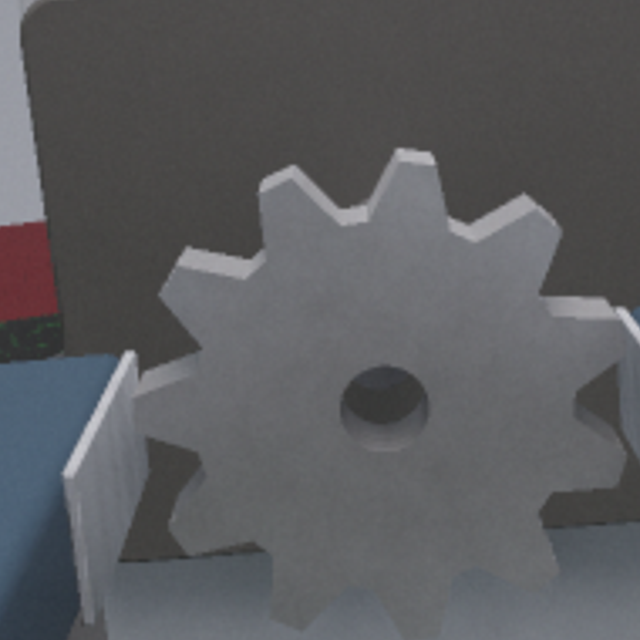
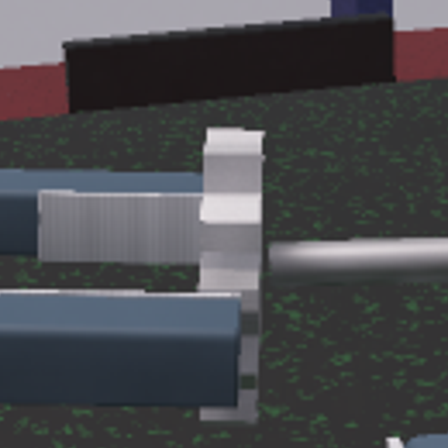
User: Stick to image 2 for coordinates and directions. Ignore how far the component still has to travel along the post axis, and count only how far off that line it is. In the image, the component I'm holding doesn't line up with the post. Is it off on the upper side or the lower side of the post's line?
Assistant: lower

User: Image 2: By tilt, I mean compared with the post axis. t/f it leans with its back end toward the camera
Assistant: true

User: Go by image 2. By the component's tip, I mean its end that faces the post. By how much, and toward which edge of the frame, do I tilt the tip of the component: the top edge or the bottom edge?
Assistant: 3° toward the top edge

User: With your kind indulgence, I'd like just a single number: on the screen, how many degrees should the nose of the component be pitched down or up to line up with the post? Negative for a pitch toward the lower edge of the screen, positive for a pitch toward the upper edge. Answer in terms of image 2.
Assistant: +3°
